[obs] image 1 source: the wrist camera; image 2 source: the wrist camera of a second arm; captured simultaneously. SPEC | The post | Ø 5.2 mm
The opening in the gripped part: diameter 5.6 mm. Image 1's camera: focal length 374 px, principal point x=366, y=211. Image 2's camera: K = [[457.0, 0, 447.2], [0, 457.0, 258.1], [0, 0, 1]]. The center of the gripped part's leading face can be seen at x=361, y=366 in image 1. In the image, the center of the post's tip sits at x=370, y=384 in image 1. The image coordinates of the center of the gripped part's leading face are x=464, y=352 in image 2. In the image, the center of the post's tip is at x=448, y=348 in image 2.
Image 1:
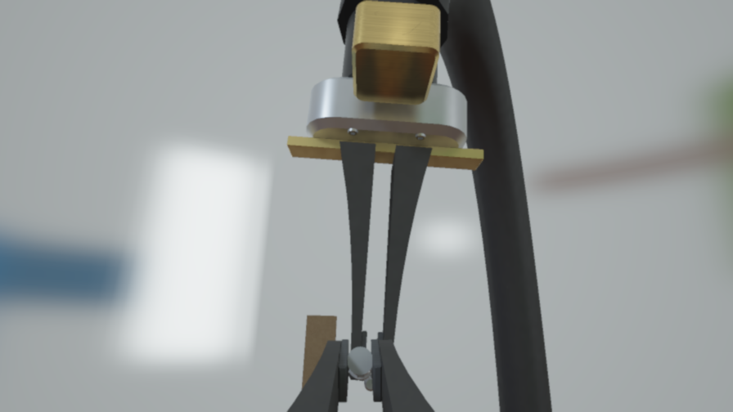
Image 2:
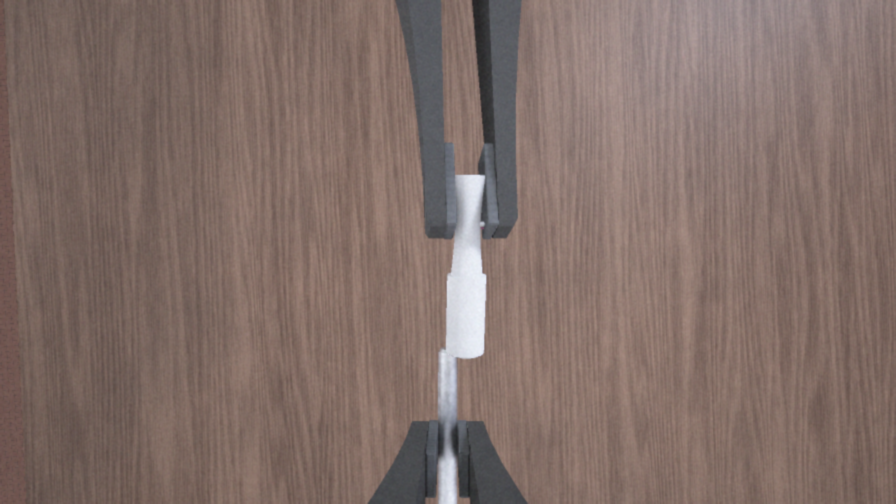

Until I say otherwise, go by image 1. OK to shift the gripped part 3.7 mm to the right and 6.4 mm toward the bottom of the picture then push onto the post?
Not yet. Swing the gripped part's tail end 5° toward the bottom of the picture, pivoting on its leading end. Then make that move, and guide it straight on.
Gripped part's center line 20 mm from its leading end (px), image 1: x=361, y=364
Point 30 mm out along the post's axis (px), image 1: x=372, y=394
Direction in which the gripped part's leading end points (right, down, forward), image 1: [0.00, 0.42, 0.91]
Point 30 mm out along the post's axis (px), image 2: x=448, y=234
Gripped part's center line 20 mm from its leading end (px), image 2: x=466, y=273
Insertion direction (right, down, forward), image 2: [0.00, 1.00, 0.05]
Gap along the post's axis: 0.6 mm
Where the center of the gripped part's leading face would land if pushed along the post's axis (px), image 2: x=464, y=354
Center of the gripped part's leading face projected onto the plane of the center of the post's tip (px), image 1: x=361, y=366
